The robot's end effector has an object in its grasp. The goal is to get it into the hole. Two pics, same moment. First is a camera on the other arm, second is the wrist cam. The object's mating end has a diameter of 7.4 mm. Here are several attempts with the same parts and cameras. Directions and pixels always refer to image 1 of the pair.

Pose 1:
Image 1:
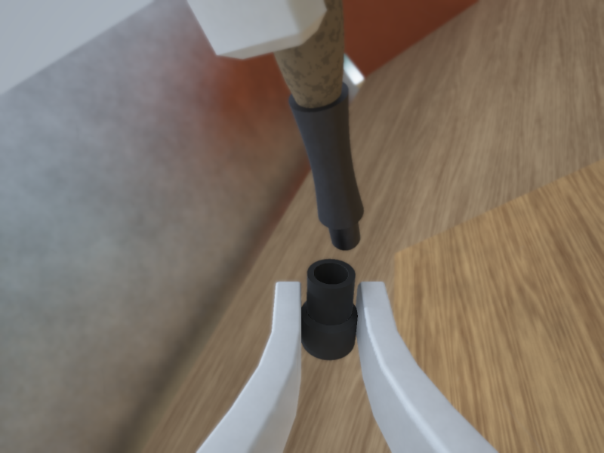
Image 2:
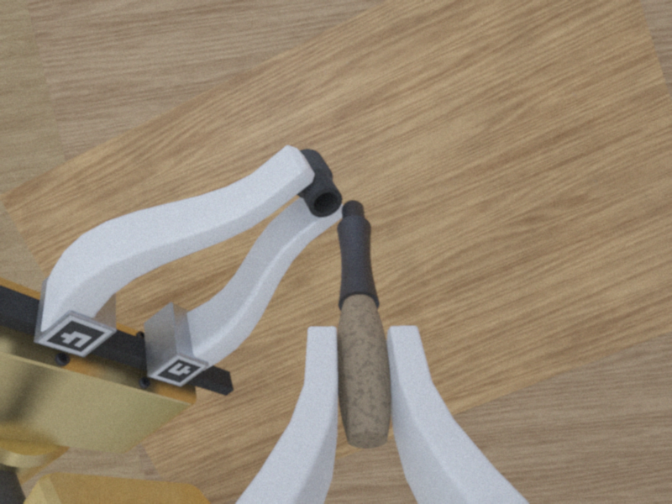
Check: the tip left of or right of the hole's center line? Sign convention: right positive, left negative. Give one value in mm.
+3.2
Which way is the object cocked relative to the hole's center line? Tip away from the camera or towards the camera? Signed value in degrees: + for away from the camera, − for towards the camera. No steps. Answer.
+18
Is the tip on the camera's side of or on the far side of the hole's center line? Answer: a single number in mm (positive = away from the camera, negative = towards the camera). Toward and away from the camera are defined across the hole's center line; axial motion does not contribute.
+6.6
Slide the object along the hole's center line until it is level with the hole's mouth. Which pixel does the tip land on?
(344,258)
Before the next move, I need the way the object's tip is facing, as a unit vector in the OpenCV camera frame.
[0.20, 0.65, 0.73]
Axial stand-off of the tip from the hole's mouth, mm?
5.4 mm

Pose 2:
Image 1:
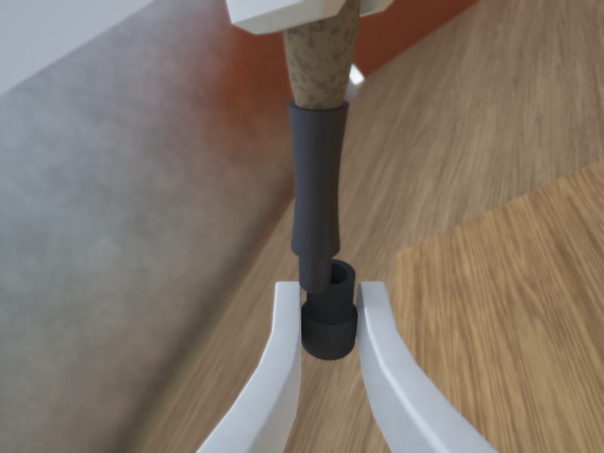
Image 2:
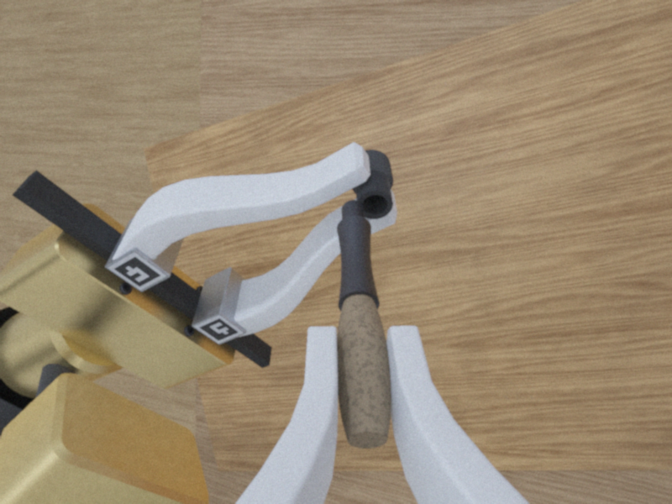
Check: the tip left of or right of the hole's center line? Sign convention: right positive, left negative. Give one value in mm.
-3.8
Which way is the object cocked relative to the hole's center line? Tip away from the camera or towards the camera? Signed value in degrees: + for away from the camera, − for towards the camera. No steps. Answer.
0
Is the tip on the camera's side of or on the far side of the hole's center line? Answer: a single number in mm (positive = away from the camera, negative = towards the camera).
-6.4
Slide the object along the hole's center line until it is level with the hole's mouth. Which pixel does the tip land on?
(314,289)
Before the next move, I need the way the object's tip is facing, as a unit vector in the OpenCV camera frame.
[0.00, 0.86, 0.52]
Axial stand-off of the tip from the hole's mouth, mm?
1.6 mm

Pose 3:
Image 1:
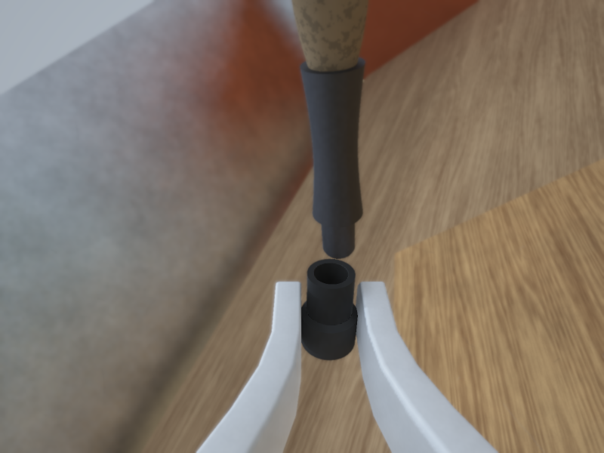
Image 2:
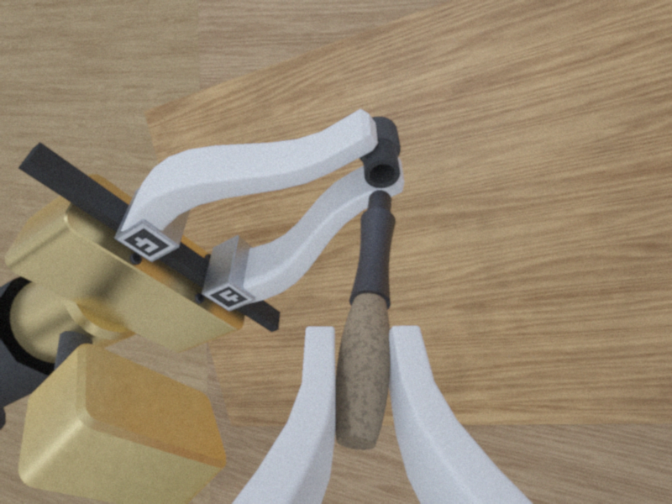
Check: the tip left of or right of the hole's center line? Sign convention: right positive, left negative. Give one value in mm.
+1.5
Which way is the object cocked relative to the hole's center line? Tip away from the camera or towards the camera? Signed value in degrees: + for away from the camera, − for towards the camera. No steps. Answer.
+7
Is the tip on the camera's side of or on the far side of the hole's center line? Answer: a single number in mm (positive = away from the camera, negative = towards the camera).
-2.1
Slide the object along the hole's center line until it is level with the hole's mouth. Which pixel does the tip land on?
(337,278)
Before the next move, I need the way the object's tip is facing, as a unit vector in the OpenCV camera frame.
[0.08, 0.79, 0.61]
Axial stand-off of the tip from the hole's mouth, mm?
8.6 mm

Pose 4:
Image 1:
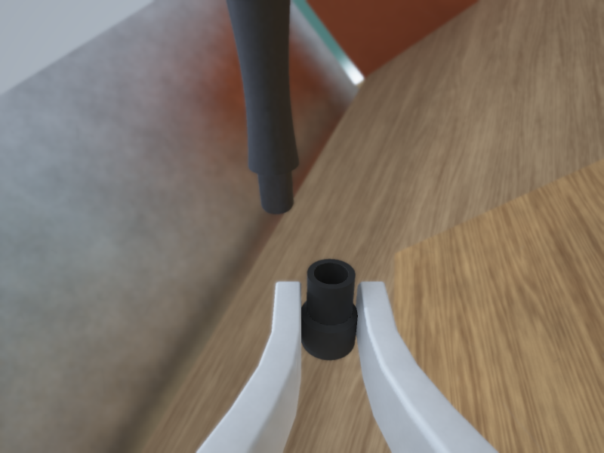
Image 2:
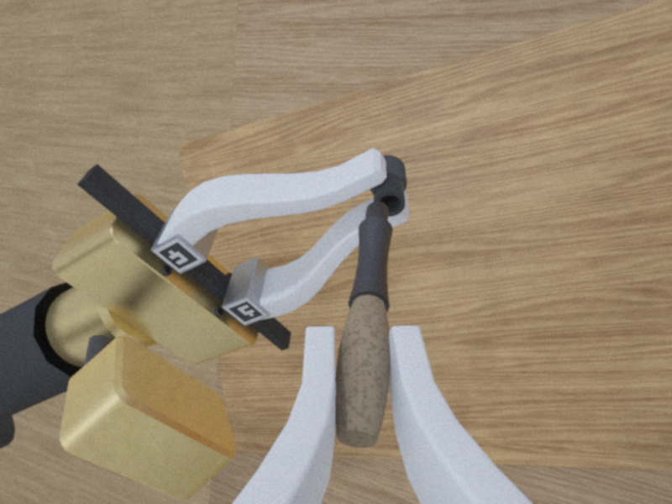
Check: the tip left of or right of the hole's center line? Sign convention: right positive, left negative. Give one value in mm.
-12.6
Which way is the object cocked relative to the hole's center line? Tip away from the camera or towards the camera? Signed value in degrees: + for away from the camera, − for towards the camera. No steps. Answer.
+4
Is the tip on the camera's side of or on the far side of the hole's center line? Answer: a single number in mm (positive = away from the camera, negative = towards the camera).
+1.3
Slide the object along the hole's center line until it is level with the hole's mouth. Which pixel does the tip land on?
(280,269)
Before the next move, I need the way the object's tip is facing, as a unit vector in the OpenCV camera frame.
[0.04, 0.82, 0.57]
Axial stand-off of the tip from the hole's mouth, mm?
17.7 mm

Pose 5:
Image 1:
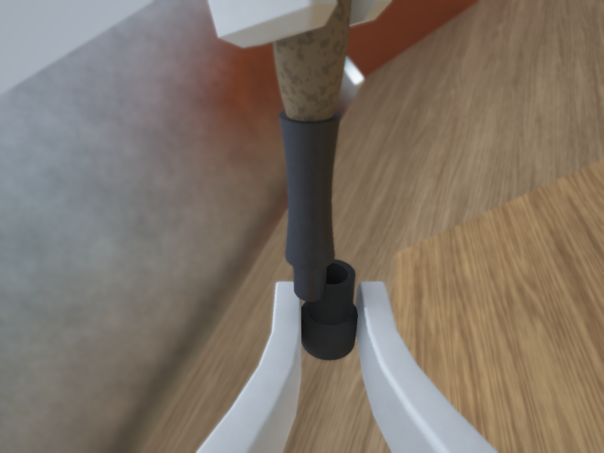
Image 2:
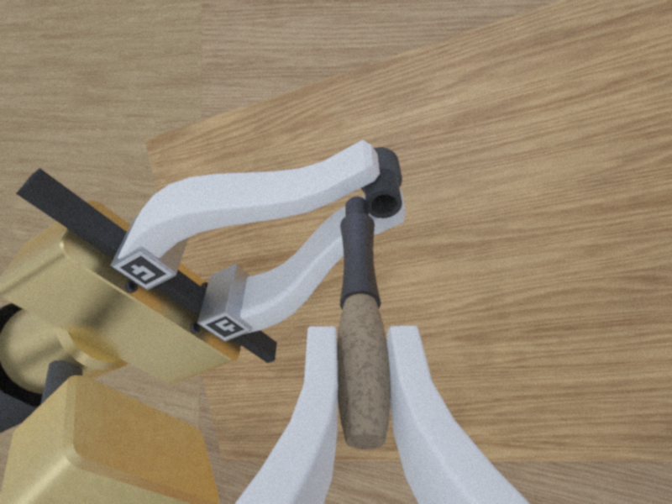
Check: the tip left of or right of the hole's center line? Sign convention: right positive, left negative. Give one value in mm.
-4.9
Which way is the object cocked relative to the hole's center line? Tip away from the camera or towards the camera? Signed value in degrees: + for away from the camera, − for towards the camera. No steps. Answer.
+1
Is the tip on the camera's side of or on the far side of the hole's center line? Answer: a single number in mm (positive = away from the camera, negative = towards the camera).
-7.6
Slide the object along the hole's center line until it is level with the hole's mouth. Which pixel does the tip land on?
(309,292)
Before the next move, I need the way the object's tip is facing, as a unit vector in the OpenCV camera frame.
[0.01, 0.85, 0.53]
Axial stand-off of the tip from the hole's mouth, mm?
0.2 mm

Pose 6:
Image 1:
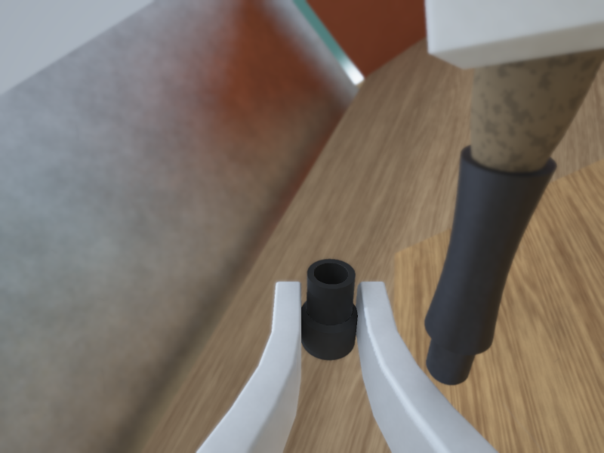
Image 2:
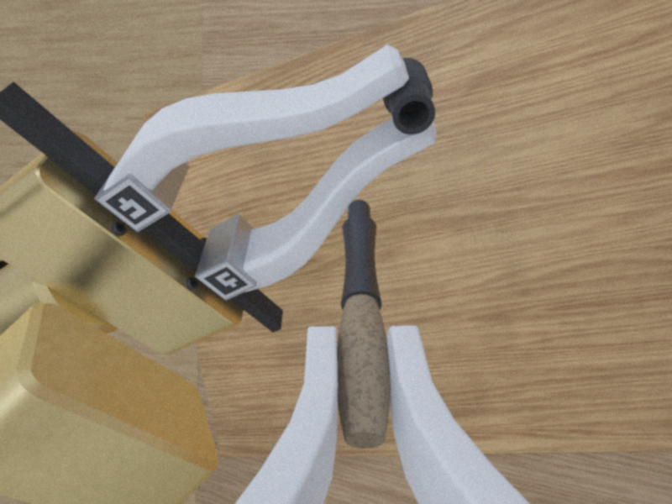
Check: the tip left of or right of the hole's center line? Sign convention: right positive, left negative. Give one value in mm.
+25.7
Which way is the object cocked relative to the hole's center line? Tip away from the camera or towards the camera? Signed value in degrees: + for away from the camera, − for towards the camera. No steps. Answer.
+2
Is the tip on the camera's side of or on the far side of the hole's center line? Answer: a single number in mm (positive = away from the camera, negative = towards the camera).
-23.1
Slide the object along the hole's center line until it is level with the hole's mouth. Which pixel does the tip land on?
(445,372)
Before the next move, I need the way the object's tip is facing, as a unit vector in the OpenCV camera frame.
[0.02, 0.84, 0.54]
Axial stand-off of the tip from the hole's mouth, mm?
0.8 mm
